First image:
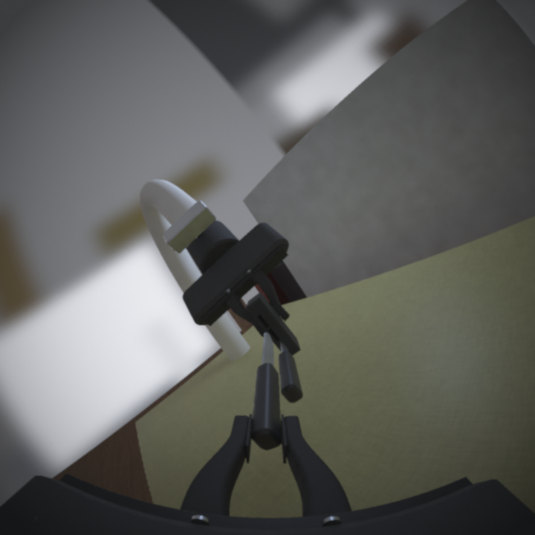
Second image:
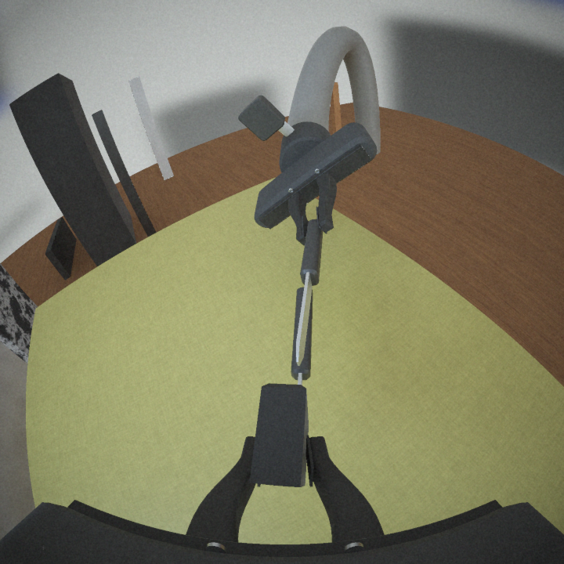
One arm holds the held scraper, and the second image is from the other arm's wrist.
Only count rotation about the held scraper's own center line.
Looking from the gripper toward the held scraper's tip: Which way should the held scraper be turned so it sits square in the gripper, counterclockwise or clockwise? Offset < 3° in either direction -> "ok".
clockwise
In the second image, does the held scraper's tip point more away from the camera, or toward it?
toward
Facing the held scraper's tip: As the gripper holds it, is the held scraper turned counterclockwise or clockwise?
clockwise
